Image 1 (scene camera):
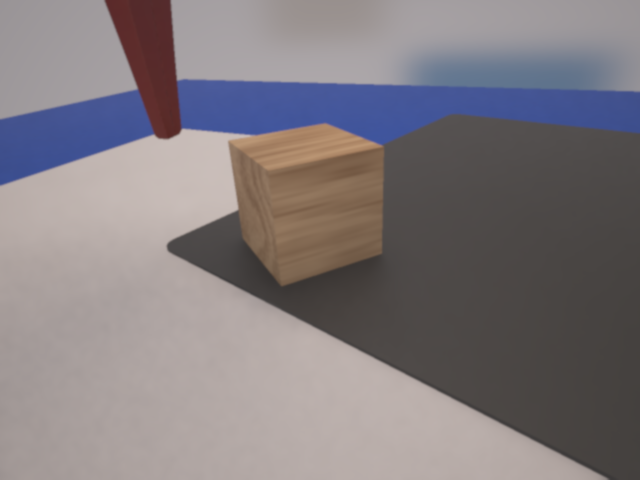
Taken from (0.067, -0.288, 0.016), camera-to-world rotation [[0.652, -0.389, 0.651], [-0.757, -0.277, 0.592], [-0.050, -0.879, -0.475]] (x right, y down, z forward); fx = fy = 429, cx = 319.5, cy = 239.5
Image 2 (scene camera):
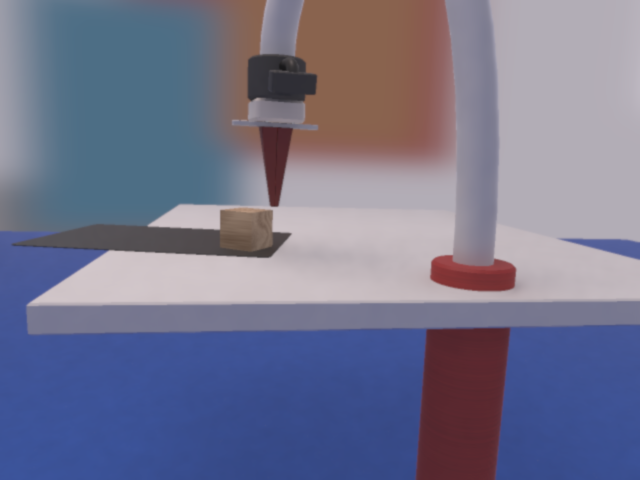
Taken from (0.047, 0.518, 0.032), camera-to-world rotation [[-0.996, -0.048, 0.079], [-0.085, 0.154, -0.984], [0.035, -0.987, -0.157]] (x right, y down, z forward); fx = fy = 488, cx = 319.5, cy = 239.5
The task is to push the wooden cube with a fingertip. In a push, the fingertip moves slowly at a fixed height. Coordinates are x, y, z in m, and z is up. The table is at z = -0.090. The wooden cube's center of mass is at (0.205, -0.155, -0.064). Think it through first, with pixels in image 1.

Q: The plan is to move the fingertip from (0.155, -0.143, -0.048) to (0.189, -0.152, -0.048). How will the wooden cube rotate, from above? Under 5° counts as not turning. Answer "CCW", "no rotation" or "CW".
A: Center of mass: (305, 197)
Path: (198, 195) to (273, 174)
The line of the push goes through the center of mass.
That leaves almost no lever to turn it.
Answer: no rotation
